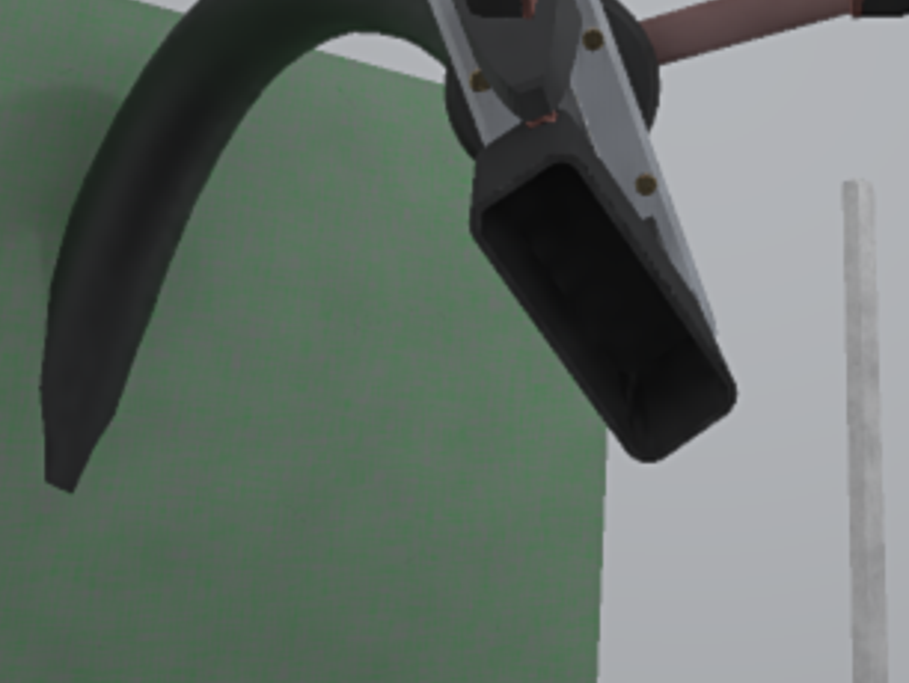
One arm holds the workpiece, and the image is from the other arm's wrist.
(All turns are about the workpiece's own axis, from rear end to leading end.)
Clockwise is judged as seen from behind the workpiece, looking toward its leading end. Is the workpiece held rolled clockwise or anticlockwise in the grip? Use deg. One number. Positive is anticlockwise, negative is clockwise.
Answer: -14
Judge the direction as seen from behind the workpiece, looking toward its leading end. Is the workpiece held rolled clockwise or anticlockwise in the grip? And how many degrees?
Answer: clockwise, 14°
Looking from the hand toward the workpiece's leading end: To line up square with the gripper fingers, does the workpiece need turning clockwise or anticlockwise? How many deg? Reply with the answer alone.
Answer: anticlockwise, 14°
